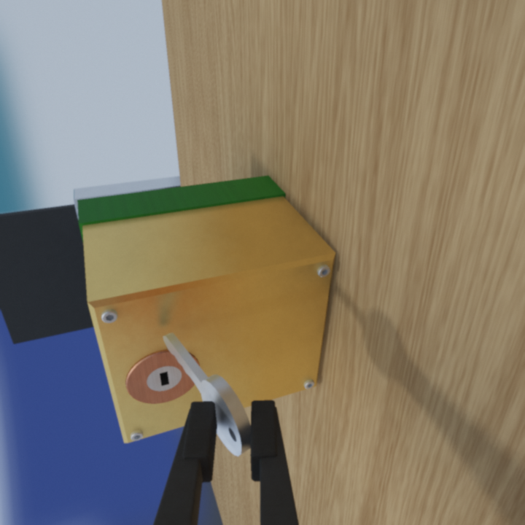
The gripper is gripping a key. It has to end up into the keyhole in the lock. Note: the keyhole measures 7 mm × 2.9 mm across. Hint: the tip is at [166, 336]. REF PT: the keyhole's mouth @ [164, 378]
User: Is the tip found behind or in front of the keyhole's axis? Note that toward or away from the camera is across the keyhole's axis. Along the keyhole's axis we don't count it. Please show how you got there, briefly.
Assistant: Tip at [166, 336], keyhole at [164, 378]
Gap along the axis ≈ 2.4 mm
Pushed straight in, it lands at [165, 332]
Its miss has a component of 44.3 px toward the viewer
Scale that way ≈ 1.98 px/mm
Offset = 44.3 / 1.98 = 22.4 mm
So: in front
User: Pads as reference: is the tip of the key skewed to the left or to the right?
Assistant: left
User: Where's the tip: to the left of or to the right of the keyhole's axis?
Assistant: right
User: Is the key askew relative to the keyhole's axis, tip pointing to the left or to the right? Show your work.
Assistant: Tip at [166, 336]
30 mm back along its center line: [211, 395]
If it were straight, that would be at [186, 407]
The difference has a component of 27.6 px to the right
At about 3.58 px/mm, that's 27.6 / 3.58 = 7.7 mm
Its rear end leans asin(7.7 / 30) = 15° that way, so its tip points to the left
So: left
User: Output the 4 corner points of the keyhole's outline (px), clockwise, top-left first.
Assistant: [159, 373], [167, 371], [169, 383], [161, 386]
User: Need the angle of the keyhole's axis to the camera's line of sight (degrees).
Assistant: 49
